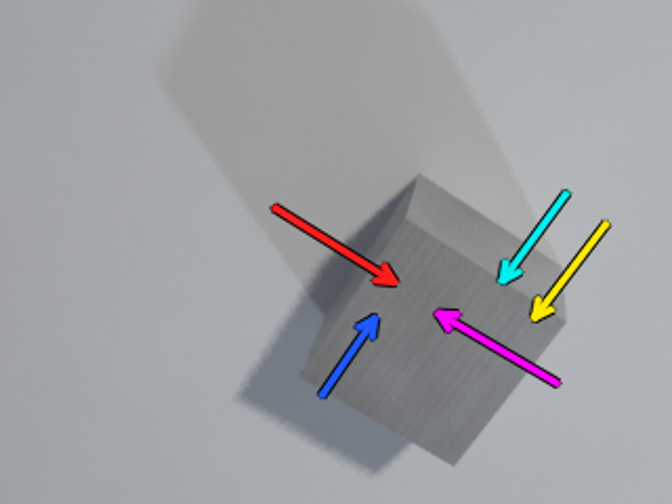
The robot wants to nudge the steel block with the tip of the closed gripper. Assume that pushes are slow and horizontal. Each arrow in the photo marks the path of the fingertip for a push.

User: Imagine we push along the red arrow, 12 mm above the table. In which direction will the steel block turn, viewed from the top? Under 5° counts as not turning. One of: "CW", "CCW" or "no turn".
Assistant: no turn
